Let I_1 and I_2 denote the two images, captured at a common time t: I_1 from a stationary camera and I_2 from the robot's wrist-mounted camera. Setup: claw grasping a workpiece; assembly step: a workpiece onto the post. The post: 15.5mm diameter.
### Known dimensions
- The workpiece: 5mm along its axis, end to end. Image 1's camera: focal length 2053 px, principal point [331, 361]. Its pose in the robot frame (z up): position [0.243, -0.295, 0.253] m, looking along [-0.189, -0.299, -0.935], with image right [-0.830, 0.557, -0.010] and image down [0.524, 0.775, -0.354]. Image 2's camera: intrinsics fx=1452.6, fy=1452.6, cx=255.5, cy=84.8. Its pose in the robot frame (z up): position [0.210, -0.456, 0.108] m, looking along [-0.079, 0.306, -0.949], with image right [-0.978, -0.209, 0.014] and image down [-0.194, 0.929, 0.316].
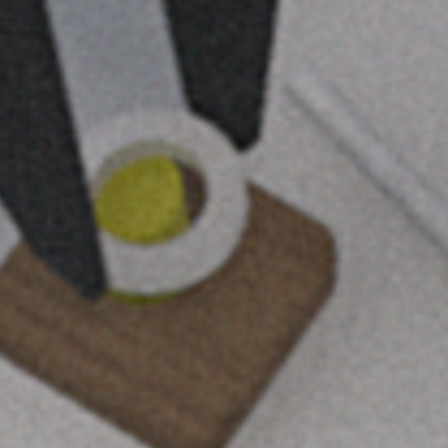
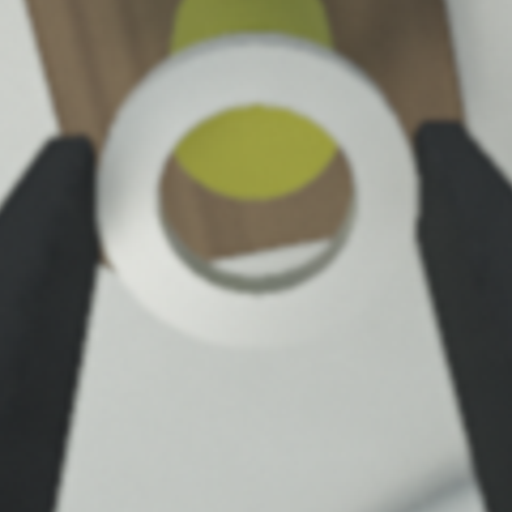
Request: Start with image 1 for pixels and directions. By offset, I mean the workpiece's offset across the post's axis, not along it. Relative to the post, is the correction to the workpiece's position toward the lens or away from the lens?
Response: Away from the lens
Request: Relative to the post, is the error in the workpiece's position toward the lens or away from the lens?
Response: Toward the lens
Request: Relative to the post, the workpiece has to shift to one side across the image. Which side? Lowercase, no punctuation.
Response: left
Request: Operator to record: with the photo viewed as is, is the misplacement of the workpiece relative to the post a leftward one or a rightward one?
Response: Rightward
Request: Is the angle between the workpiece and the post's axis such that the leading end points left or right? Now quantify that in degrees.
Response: right, 2 deg
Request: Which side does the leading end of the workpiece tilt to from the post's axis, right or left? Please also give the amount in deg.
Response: right, 2 deg
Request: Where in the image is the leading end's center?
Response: [153, 208]
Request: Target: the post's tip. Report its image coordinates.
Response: [127, 190]
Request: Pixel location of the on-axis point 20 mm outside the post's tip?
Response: [111, 125]
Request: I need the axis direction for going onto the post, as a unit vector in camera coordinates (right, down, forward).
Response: [0.01, 0.35, 0.94]
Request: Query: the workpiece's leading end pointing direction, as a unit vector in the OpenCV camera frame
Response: [0.06, 0.39, 0.92]
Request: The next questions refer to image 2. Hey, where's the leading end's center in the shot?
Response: [256, 183]
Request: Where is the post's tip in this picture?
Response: [254, 114]
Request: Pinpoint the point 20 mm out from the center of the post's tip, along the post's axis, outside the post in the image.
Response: [258, 207]
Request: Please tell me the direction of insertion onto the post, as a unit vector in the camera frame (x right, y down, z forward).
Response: [-0.01, -0.32, 0.95]
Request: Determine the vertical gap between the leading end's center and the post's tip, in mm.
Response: 2.0 mm
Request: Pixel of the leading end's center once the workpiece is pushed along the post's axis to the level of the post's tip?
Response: [255, 174]
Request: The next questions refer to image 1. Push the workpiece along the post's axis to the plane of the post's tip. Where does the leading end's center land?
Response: [154, 214]
